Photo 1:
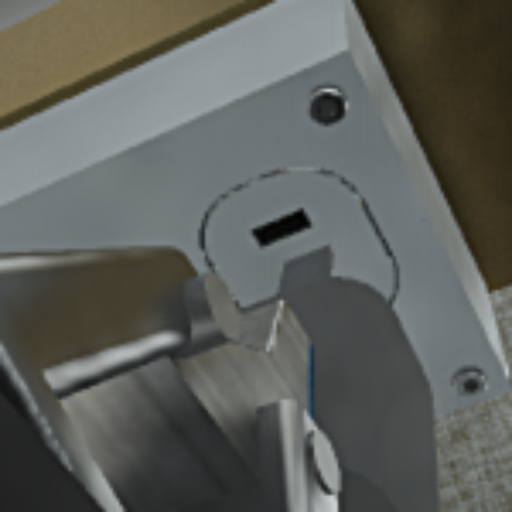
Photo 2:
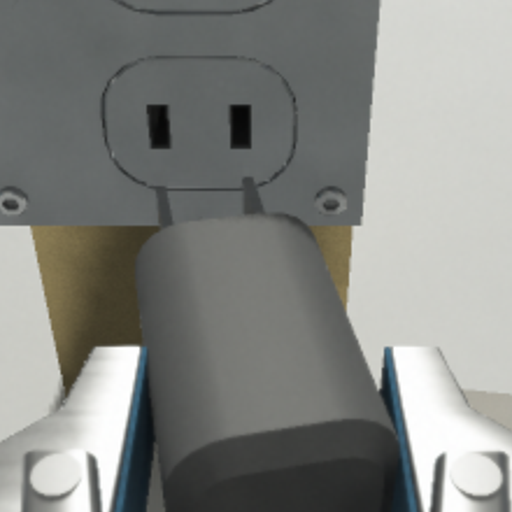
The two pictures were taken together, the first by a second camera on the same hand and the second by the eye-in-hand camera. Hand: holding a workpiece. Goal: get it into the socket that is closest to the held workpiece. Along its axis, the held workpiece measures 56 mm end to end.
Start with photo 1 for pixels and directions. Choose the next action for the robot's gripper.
Tilt the workpiece's back end 5° right and 10° farther from the camera, pivoting on its tip. Move the workpiece 4 mm left and 3 mm farther from the camera. Then guide it straight in.
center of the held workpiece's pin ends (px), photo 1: (330, 297)
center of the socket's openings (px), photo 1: (301, 261)
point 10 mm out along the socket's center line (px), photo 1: (302, 304)
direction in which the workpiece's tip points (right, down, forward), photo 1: [0.08, -0.43, 0.90]
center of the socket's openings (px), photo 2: (199, 127)
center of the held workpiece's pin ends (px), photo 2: (205, 198)
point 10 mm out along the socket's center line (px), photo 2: (195, 162)
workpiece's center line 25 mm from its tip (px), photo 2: (234, 310)
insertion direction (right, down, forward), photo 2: [0.00, -0.61, 0.79]
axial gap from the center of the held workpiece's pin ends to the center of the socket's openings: 13 mm
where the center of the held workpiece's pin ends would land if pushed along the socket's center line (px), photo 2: (209, 152)
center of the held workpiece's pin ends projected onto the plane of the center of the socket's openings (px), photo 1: (326, 243)
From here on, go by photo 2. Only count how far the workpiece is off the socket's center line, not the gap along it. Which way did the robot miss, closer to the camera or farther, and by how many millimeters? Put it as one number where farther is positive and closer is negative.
+4 mm
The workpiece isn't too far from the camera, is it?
Yes, it is.
